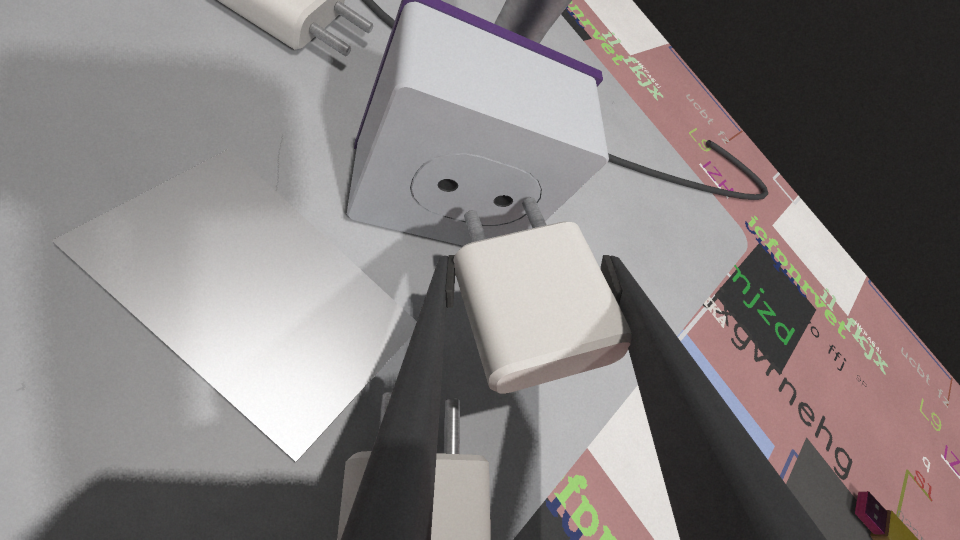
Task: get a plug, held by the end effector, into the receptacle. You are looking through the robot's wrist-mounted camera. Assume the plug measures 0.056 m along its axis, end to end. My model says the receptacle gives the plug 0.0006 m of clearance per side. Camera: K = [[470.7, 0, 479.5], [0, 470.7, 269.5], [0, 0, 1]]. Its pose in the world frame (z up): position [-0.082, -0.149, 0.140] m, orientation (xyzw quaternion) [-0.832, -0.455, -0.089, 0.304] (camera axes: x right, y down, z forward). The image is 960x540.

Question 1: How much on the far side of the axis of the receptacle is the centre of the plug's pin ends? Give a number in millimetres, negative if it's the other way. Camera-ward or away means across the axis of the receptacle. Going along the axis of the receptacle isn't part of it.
3.1
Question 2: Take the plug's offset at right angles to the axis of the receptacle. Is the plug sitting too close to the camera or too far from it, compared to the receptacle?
Too far
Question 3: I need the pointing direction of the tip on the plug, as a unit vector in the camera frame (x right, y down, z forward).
[-0.27, -0.80, 0.53]
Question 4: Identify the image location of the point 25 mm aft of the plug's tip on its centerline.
(524, 271)
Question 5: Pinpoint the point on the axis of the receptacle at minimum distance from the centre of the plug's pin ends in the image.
(476, 201)
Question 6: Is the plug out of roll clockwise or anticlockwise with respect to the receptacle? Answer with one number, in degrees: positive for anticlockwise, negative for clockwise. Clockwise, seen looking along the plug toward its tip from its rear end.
25
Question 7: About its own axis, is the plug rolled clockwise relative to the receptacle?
No
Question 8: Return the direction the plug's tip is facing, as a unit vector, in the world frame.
[-0.87, 0.45, -0.20]
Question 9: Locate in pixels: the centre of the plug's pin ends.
(499, 207)
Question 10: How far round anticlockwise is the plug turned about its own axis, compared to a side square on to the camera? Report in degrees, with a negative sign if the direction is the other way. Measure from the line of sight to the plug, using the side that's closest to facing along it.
-15
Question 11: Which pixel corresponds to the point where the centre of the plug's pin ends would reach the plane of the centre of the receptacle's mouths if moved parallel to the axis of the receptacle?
(499, 199)
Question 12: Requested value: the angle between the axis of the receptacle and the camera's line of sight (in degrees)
53
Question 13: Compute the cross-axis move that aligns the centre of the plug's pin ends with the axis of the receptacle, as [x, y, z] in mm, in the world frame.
[-4.9, -6.1, -0.4]
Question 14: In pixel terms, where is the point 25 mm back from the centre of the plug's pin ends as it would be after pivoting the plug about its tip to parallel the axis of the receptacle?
(501, 278)
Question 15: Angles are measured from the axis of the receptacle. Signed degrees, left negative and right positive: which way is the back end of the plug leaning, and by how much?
+16°
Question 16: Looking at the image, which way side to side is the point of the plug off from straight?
Left
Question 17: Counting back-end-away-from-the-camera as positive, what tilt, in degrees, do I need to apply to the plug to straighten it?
5 degrees
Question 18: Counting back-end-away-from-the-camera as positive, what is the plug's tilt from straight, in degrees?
-5 degrees
